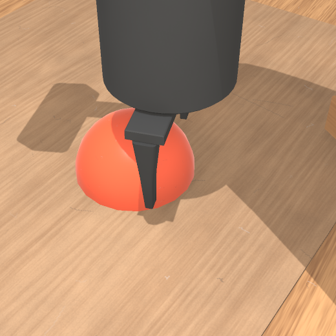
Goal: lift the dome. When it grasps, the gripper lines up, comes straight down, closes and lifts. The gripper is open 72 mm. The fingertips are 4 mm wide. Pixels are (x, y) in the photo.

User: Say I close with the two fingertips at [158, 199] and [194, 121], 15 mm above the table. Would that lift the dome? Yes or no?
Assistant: No
